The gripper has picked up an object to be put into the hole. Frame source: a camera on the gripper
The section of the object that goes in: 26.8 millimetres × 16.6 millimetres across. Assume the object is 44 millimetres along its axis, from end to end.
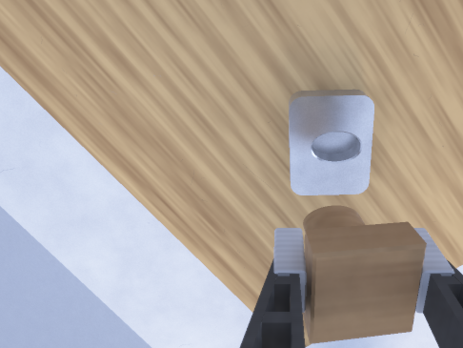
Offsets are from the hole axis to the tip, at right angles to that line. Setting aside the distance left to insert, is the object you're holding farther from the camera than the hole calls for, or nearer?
Farther
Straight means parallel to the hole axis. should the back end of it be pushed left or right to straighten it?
left
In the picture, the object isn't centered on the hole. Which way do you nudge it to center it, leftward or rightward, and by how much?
Rightward, 14.6 mm
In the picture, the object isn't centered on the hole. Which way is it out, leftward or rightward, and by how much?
Leftward, 14.6 mm
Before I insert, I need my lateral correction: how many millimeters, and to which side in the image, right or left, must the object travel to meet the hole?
14.6 mm, right
